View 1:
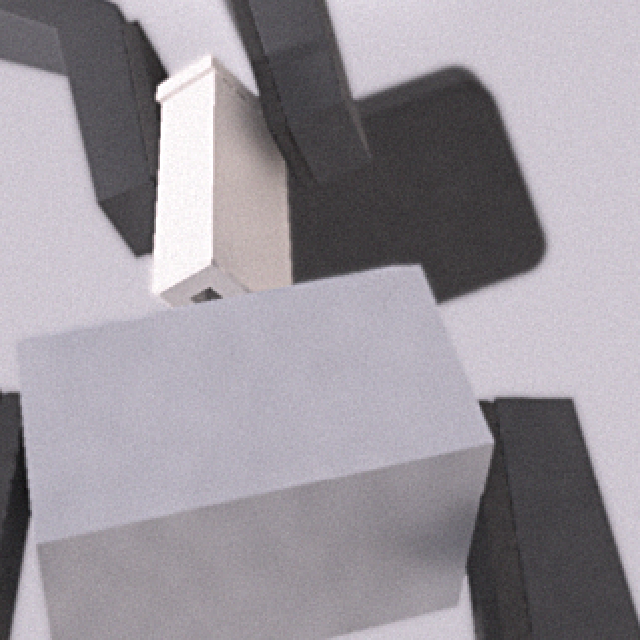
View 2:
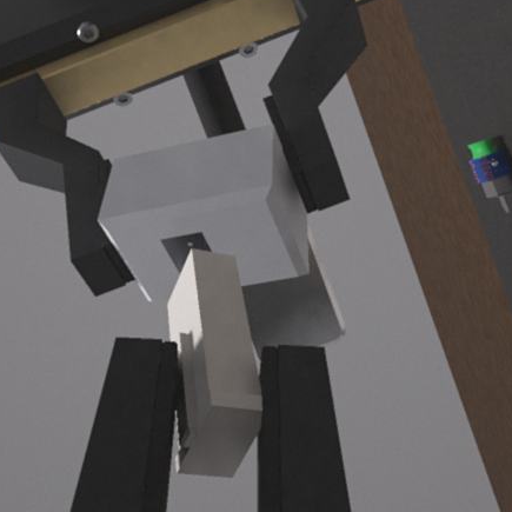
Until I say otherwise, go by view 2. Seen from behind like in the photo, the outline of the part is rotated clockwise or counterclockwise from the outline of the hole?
clockwise
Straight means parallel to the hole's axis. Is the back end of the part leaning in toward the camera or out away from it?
toward
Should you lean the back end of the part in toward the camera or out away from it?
away
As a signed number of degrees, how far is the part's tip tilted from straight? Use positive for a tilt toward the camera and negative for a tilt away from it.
-7°
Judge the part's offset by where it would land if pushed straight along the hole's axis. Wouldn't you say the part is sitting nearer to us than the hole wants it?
Yes
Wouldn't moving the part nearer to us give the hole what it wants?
No
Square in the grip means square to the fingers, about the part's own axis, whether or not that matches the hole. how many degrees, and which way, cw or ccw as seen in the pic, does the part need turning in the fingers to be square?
18° ccw
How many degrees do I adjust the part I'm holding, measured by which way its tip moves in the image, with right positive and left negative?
10°
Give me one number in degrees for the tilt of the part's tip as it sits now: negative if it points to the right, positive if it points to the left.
+10°
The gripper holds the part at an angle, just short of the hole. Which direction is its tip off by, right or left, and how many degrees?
Left, 10 degrees
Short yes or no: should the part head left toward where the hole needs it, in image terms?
Yes
